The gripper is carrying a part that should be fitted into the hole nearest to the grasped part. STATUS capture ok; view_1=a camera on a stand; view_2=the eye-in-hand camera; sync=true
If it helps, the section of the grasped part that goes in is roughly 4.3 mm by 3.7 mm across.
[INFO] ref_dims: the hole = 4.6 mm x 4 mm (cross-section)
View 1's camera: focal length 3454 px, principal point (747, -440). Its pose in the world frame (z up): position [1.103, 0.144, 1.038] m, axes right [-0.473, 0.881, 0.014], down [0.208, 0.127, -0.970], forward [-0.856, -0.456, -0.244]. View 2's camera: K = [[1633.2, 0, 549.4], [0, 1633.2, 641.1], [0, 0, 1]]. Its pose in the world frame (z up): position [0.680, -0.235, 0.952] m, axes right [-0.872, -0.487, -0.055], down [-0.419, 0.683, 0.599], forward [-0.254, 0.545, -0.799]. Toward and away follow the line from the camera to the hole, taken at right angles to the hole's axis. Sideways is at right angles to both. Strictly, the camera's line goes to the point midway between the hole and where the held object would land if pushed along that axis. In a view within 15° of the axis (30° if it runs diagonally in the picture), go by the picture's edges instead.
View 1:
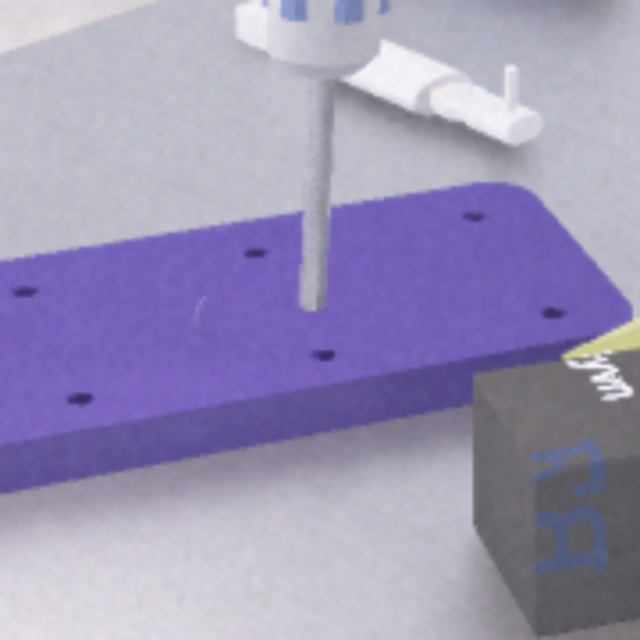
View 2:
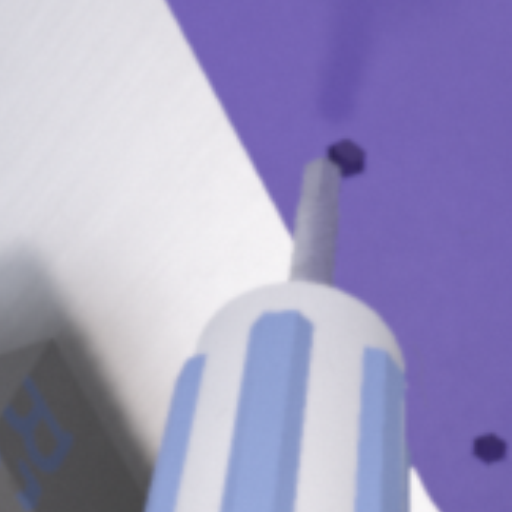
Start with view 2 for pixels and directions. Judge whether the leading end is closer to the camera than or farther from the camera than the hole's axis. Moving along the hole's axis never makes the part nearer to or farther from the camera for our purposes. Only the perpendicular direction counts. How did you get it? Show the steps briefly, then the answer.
View 2: leading end at (322, 174), hole at (345, 160)
View 1: leading end at (312, 308), hole at (324, 353)
Let g be the gap along the axis, d the offset away from view 2's camera, and s the offset to the right in view 2
s ≈ -1.7 mm
In view 2 it looks 2.4 mm out along the axis: 0.39 g + 0.92 d + 0.01 s = 2.4
In view 1 it looks 7.4 mm out along the axis: 0.89 g - 0.25 d + 0.38 s = 7.4
Solving: g = 8.7 mm, d = -1.1 mm
Answer: Closer
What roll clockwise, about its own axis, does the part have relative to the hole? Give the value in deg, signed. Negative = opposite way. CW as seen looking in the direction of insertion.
-1
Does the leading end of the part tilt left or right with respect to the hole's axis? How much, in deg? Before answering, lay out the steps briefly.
Leading end at (322, 174)
50 mm back along its center line: (295, 417)
If it were straight, that would be at (224, 394)
The difference has a component of 74.4 px right
At about 12.09 px/mm, that's 74.4 / 12.09 = 6.2 mm
Its back end leans asin(6.2 / 50) = 7° that way, so its leading end points left
Answer: Left, 7°
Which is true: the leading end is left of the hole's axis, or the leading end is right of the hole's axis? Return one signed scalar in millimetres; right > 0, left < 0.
-1.7
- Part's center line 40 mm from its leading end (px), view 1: (322, 69)
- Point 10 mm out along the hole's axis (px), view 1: (323, 297)
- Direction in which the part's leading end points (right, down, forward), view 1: [-0.06, 0.99, 0.13]
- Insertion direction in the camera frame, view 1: [-0.01, 0.97, 0.24]
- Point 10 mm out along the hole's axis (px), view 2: (331, 193)
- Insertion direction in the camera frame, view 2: [0.05, -0.60, 0.80]
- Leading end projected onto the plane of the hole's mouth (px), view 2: (335, 146)
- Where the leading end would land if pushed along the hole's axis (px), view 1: (313, 356)
